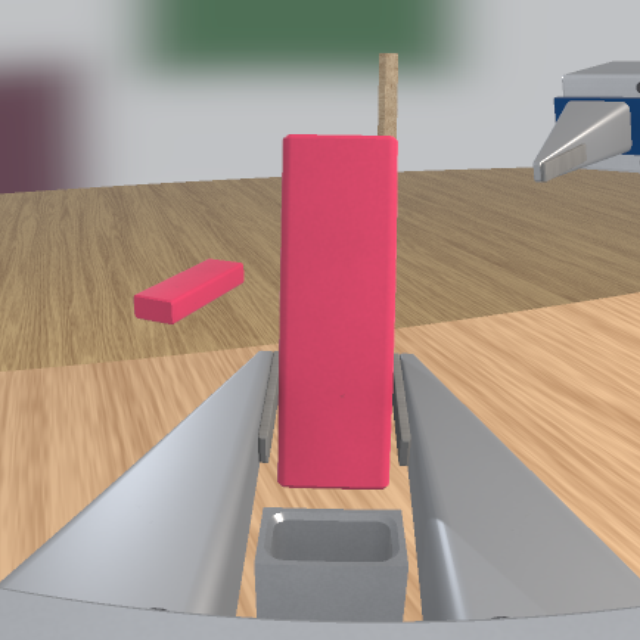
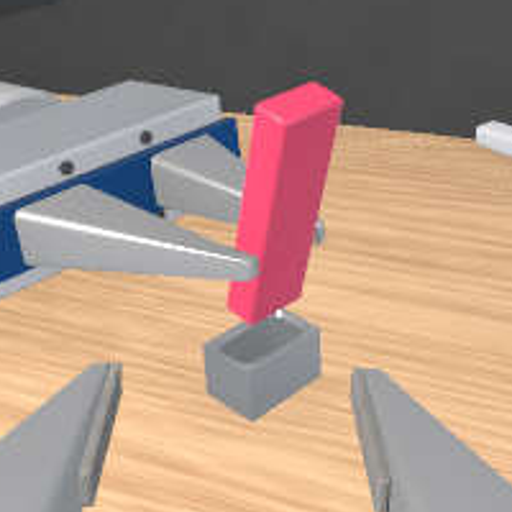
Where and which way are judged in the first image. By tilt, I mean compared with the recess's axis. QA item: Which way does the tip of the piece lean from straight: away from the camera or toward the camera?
The tip leans 14° toward the camera.
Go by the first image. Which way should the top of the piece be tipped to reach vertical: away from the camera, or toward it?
toward
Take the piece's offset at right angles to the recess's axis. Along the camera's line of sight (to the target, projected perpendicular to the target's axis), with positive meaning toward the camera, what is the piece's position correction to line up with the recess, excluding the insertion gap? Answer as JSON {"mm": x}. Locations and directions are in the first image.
{"mm": 1.6}
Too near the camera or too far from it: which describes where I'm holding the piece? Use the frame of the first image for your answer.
Too far from it.
